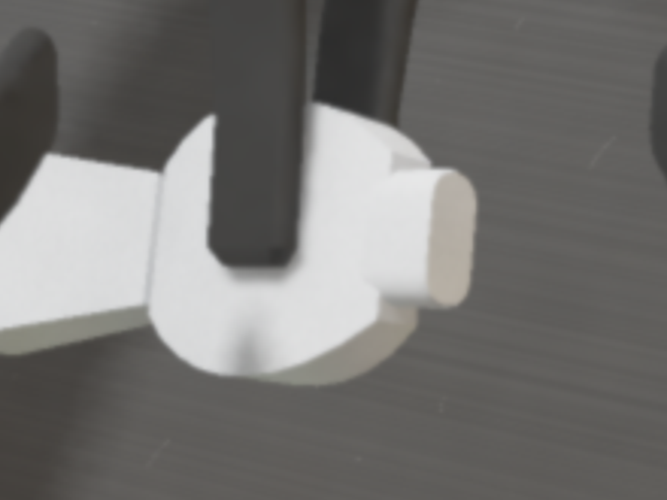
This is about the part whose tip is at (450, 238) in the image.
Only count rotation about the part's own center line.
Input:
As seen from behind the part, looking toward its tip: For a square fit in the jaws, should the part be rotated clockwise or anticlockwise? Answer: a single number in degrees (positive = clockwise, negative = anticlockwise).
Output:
4

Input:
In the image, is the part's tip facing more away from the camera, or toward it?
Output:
Toward
